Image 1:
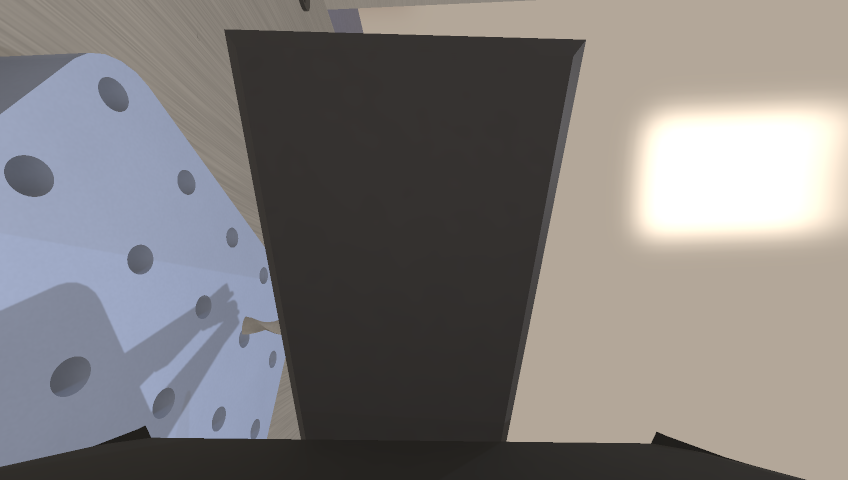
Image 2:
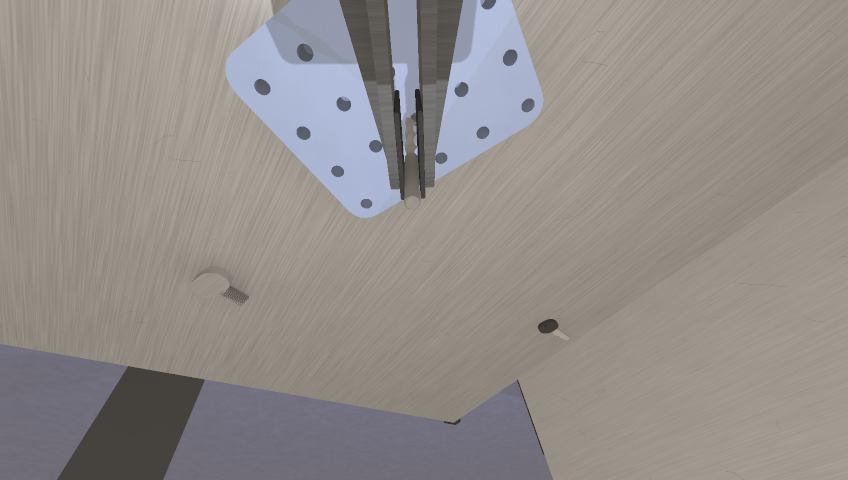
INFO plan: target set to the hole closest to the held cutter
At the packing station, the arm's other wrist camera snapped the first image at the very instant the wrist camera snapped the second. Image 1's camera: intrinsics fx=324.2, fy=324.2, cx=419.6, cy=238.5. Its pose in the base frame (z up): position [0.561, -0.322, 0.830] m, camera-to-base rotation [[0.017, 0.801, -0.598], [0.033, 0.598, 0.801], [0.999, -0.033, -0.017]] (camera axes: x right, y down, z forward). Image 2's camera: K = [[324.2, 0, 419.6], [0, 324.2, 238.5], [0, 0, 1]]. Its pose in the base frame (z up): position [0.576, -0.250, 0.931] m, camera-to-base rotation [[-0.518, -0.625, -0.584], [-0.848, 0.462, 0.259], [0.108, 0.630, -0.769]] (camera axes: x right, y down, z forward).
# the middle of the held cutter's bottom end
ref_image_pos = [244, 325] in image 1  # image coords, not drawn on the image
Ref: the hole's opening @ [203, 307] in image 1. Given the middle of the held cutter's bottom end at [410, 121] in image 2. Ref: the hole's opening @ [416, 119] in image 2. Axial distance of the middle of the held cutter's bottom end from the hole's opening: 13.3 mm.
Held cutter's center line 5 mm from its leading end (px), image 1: [261, 325]
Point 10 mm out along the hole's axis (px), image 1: [236, 306]
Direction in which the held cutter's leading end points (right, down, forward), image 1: [-1.00, -0.03, -0.03]
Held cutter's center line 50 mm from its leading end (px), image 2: [411, 172]
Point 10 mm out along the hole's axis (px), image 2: [418, 126]
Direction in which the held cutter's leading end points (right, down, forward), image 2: [-0.03, -0.65, 0.76]
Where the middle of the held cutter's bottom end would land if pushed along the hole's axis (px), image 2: [408, 111]
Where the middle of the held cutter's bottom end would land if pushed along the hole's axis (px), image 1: [199, 326]
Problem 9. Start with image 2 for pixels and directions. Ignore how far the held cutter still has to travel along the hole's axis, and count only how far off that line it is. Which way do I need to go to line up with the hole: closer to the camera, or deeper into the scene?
Deeper into the scene.
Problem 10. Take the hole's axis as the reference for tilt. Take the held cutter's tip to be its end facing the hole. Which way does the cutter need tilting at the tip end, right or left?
Left
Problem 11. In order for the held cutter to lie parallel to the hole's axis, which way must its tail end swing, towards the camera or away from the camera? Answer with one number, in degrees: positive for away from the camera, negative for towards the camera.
0
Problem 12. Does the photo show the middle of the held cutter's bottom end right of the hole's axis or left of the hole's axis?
Left
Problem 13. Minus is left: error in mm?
-3 mm
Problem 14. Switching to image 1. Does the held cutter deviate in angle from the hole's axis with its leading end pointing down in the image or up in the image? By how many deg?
Up, 3 degrees
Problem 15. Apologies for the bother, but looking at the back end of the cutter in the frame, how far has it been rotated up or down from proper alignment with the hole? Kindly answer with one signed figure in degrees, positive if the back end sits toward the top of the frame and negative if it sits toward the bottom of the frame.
-3°
